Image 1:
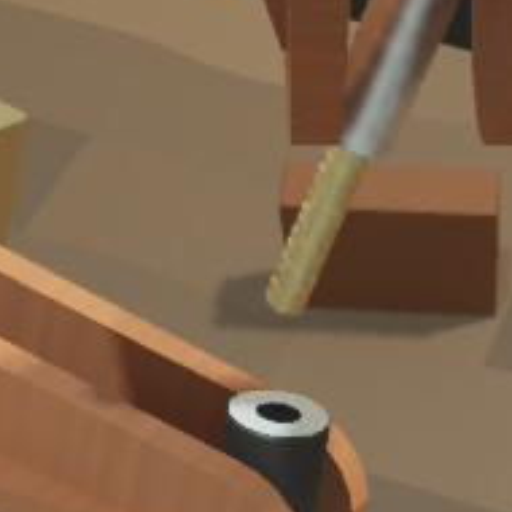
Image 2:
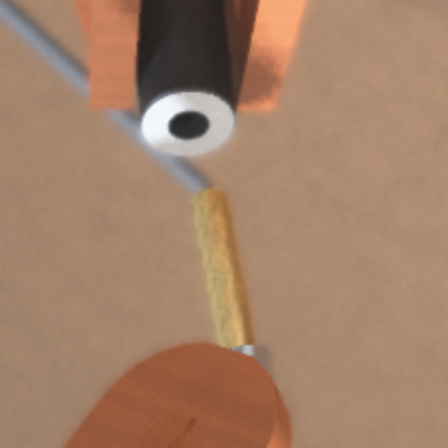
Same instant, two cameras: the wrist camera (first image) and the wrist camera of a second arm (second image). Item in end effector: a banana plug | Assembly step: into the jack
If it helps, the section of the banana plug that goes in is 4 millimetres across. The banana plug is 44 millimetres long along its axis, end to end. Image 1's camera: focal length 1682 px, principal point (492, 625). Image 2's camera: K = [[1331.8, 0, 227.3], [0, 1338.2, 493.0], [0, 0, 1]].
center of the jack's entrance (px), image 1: (278, 413)
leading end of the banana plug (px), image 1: (281, 308)
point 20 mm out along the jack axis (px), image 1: (303, 223)
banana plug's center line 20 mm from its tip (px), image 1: (362, 121)
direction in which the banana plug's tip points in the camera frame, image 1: [-0.43, 0.78, 0.45]
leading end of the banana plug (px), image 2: (208, 193)
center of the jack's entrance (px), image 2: (188, 125)
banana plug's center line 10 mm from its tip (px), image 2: (225, 283)
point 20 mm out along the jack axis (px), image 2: (203, 278)
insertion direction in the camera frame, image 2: [-0.09, -0.89, 0.44]
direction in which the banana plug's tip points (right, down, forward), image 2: [-0.18, -0.96, 0.21]
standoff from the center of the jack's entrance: 10.5 mm
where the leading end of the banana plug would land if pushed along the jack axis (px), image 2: (200, 114)
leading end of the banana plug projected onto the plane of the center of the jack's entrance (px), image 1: (269, 404)
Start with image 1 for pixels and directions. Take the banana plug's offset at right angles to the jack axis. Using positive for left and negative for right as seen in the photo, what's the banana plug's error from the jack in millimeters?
+1.0 mm
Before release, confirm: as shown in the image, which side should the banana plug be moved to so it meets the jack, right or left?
Right
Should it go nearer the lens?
Yes
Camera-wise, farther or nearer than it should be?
Farther
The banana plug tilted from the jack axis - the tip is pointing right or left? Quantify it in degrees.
14.8 deg left
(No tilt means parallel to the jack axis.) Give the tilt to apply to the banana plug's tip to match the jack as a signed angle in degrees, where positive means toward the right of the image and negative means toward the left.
+14.8°
